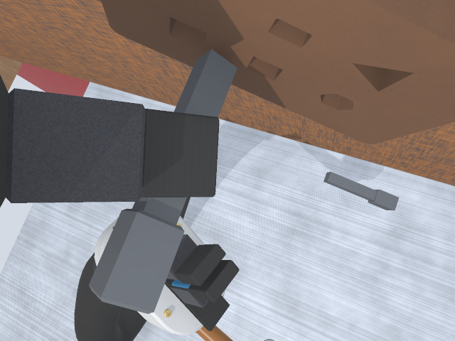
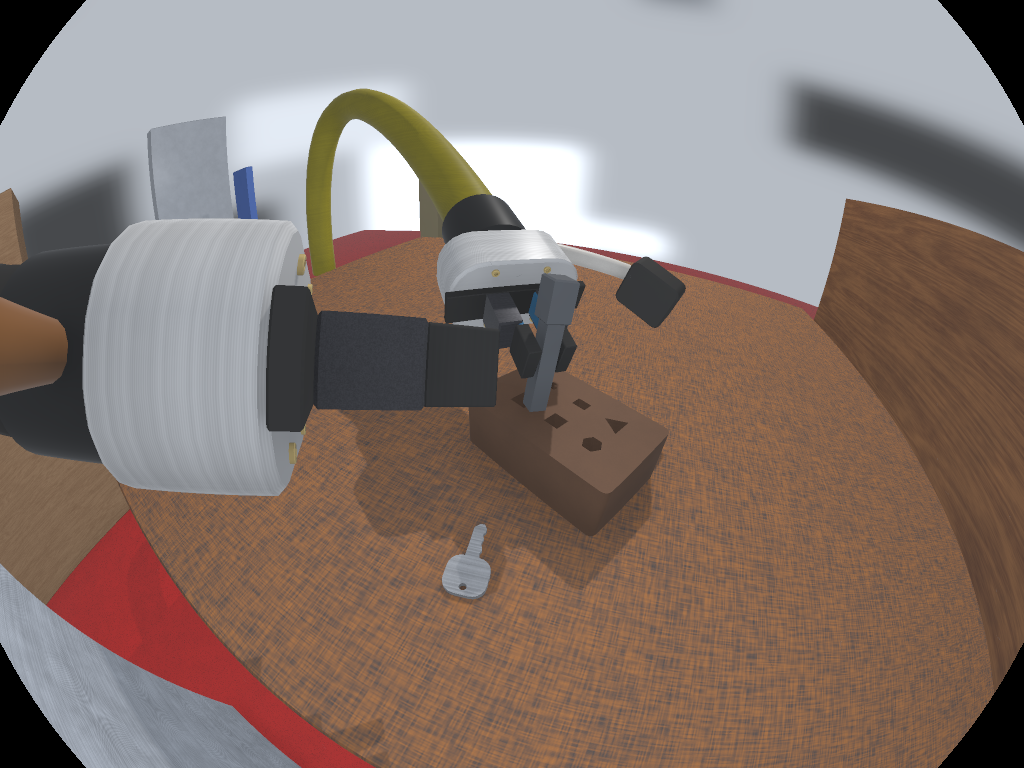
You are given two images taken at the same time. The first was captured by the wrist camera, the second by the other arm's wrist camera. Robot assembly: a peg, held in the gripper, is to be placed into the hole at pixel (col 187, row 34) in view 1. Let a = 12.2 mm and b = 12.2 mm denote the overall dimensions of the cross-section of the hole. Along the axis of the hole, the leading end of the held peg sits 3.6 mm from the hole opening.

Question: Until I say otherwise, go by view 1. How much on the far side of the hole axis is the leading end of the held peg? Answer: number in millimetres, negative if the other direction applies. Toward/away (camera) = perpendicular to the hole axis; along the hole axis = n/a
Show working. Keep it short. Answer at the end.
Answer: View 1: leading end at (216, 64), hole at (187, 34)
View 2: leading end at (534, 406), hole at (524, 399)
Let g be the gap along the axis, d the offset away from view 1's camera, and s the offset to the right in view 1
s ≈ 12.5 mm
In view 1 it looks 4.1 mm out along the axis: 0.91 g + 0.42 d - 0.02 s = 4.1
In view 2 it looks -3.6 mm out along the axis: 0.8 g - 0.4 d - 0.44 s = -3.6
Solving: g = 3.6 mm, d = 2.5 mm
Final answer: +2.5

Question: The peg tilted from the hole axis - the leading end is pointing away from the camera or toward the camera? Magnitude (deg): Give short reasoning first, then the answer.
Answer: If it were straight, the peg would be seen about 67° from end-on
It's seen about 58° from end-on
Its back end leans 67 - 58 = 9° toward the camera, so its leading end points away from the camera
Final answer: 9° away

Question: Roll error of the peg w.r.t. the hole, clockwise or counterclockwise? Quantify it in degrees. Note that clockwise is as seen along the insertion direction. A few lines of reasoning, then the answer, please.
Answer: Across its leading end, its midline runs from (203, 54) to (228, 72)
Matched to the hole, that would run from (201, 57) to (230, 70)
So it's rolled about 21° clockwise
Final answer: 21° clockwise

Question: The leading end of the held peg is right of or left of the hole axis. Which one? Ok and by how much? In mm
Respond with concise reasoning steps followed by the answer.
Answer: Leading end at (216, 64), hole at (187, 34)
Gap along the axis ≈ 3.6 mm
Pushed straight in, it lands at (220, 54)
Its miss has a component of 38.3 px right
Scale that way ≈ 3.07 px/mm
Offset = 38.3 / 3.07 = 12.5 mm
Final answer: 12.5 mm right

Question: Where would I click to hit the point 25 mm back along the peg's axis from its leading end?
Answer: (190, 128)

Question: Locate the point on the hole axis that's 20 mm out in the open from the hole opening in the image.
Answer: (163, 89)

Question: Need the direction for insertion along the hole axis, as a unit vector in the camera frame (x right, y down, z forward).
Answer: [0.36, -0.92, 0.13]

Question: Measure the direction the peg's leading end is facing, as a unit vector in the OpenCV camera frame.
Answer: [0.33, -0.90, 0.28]

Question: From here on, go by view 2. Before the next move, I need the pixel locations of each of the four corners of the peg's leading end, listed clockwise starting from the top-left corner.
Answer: (522, 402), (538, 401), (545, 410), (529, 412)

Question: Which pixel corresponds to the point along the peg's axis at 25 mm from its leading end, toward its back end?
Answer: (541, 370)

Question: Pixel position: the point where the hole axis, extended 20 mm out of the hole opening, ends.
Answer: (525, 373)

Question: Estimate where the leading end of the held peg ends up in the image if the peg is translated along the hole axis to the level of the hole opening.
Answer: (533, 411)
